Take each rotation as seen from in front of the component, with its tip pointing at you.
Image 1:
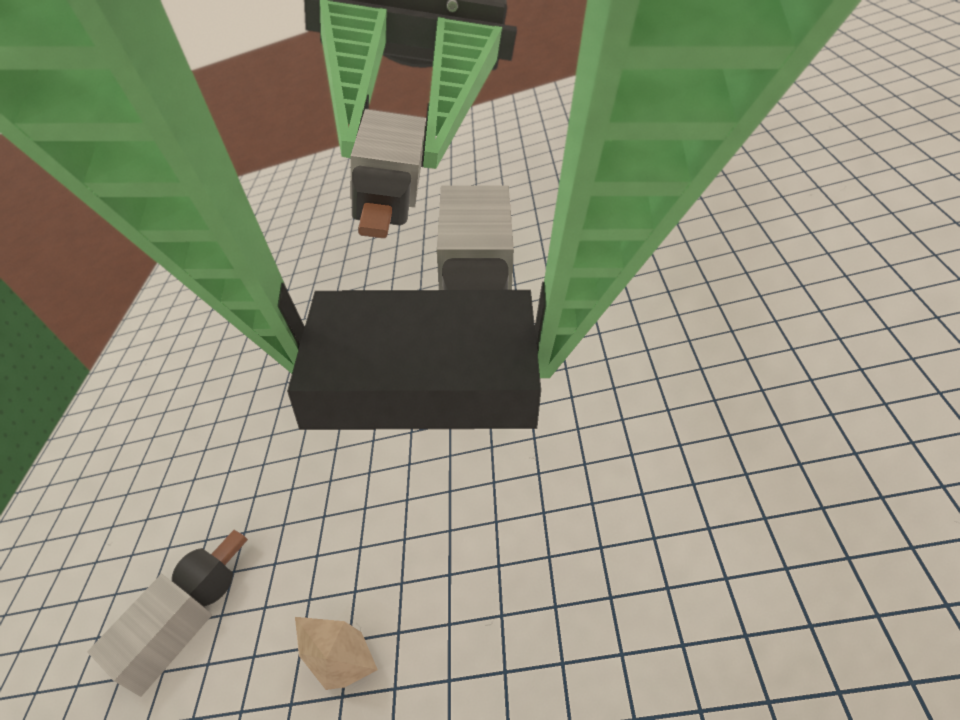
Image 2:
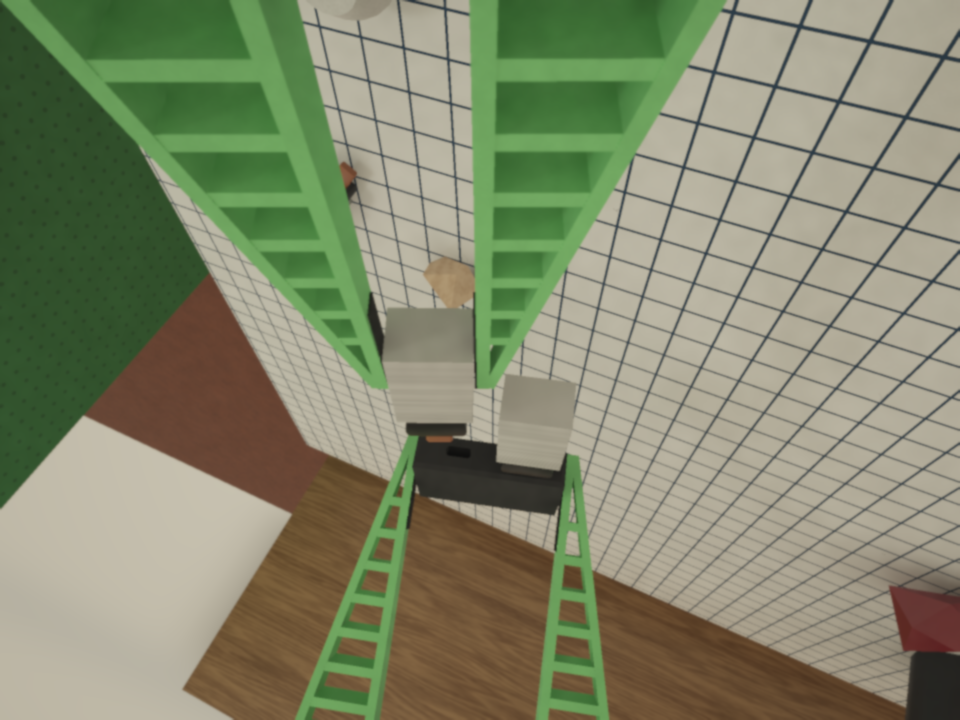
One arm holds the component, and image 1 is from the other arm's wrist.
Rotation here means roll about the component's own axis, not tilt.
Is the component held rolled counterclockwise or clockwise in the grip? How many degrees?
0°
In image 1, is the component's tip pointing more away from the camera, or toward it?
Toward
